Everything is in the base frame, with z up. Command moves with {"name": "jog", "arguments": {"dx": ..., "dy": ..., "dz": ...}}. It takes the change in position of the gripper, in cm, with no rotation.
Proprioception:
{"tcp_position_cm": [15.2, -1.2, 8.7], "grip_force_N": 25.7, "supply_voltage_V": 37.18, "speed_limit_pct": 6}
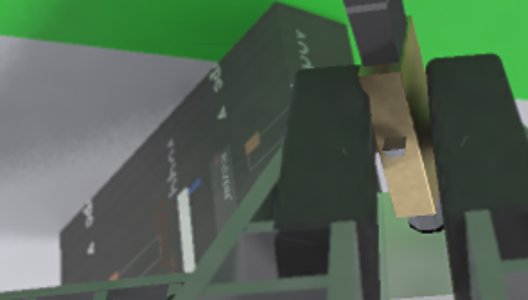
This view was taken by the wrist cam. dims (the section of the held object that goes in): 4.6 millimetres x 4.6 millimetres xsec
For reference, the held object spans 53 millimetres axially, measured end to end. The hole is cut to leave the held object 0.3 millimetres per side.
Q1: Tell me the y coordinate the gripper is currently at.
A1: -1.2 cm
